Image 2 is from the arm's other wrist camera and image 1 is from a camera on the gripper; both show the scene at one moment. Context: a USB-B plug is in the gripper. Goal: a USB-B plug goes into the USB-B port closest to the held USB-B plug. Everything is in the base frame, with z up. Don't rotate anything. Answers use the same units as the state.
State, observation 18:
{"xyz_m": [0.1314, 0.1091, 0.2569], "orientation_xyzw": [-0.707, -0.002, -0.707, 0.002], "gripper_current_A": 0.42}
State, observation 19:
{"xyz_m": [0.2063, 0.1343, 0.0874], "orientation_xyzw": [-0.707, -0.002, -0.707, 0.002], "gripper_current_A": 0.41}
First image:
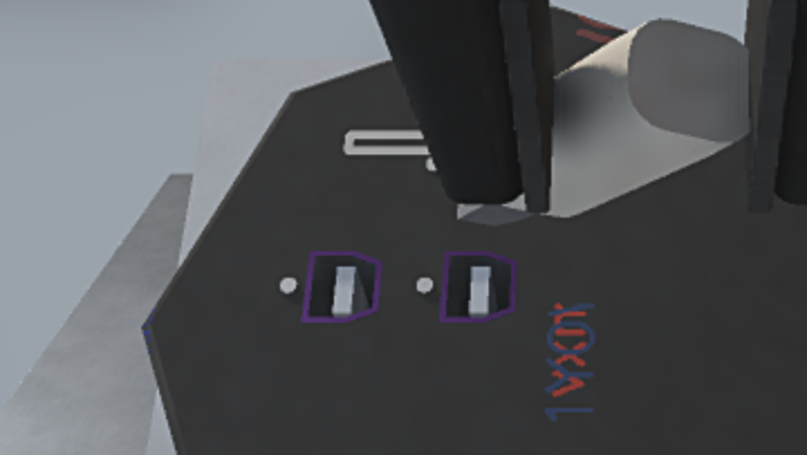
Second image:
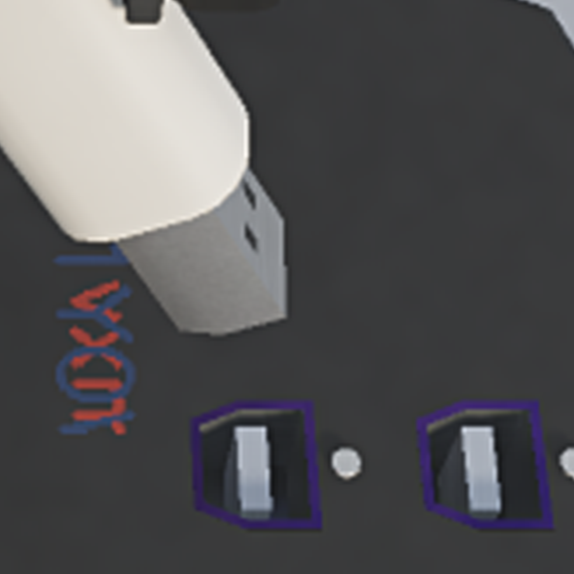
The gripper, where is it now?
[0.2063, 0.1343, 0.0874]
